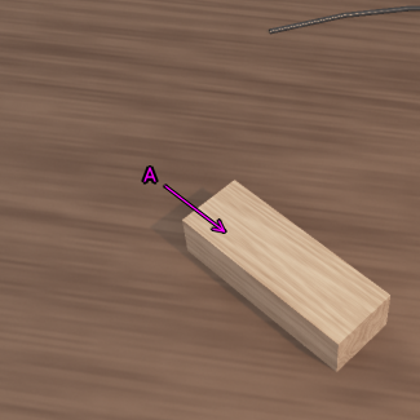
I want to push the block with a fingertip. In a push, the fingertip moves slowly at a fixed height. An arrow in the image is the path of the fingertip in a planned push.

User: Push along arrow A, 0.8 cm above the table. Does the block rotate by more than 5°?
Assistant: No
